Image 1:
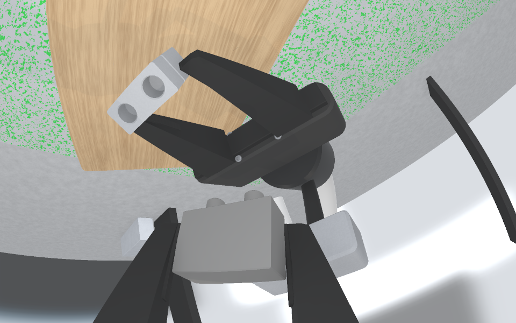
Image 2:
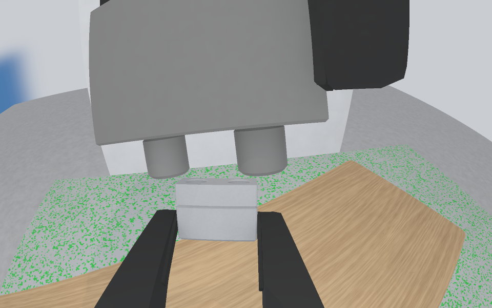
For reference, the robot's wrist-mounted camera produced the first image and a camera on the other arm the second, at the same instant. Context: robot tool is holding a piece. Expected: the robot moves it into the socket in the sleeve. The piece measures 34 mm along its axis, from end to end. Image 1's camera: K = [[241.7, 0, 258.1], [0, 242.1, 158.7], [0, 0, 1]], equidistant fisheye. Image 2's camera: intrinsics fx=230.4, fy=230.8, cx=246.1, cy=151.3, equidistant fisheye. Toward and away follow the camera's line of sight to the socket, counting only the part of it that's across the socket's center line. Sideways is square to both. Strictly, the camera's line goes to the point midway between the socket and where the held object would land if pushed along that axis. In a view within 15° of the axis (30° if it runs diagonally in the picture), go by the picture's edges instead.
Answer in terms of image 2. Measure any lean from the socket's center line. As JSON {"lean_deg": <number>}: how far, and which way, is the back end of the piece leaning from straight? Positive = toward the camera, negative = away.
{"lean_deg": 5}

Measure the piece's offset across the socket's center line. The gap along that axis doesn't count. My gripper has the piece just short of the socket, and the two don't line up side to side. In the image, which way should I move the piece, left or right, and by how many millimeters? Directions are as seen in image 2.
Right, 1.2 mm

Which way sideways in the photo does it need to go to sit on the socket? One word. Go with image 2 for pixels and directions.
right

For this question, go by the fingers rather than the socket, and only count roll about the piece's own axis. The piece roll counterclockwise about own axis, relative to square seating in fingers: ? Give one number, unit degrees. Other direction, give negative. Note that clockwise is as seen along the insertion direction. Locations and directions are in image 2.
21

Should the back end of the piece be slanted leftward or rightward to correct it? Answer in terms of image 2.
It should be slanted rightward.

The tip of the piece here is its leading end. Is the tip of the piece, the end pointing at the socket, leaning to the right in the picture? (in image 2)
Yes

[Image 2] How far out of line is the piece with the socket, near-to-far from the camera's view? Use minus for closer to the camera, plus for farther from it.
-54.2 mm

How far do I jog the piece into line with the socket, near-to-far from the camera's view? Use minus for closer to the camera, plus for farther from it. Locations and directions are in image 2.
+54.2 mm

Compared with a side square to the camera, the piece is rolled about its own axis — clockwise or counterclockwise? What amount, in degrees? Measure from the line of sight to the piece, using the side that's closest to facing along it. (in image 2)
Clockwise, 24 degrees

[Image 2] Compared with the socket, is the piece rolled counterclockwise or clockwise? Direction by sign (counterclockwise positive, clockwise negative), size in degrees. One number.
-14

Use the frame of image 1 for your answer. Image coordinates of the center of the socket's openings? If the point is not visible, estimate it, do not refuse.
(138, 101)

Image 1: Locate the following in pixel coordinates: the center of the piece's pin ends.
(234, 198)

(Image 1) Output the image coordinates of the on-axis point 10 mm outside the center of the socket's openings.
(127, 113)

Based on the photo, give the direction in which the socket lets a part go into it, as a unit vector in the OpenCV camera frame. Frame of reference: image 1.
[0.00, -0.63, 0.78]

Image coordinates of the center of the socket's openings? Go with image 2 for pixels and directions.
(217, 181)

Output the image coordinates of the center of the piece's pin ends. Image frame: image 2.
(212, 172)

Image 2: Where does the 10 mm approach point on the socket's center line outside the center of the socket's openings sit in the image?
(217, 157)

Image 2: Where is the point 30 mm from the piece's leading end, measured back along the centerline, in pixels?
(195, 6)

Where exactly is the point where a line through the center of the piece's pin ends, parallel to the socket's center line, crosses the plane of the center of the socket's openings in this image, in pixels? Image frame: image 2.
(214, 235)

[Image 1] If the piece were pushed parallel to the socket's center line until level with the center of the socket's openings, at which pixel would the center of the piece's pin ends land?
(236, 179)

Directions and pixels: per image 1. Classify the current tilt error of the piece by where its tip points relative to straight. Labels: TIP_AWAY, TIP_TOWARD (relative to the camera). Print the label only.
TIP_TOWARD

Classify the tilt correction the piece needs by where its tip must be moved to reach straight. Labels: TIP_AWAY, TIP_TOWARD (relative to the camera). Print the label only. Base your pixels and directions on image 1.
TIP_AWAY

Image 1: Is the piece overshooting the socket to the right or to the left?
right
